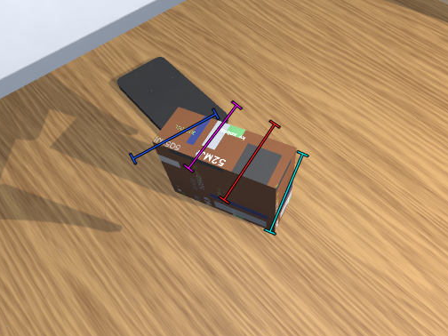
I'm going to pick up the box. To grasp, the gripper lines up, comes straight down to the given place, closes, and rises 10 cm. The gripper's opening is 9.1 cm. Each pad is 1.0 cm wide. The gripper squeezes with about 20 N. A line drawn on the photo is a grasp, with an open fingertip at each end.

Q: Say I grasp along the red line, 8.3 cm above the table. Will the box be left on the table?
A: No.
